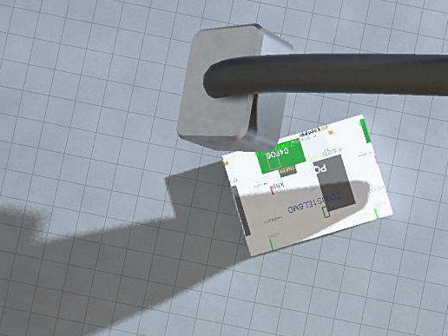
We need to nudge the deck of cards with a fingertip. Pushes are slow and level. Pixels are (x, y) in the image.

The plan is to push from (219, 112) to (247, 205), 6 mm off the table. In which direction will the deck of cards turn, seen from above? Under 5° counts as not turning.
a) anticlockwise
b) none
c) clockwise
a
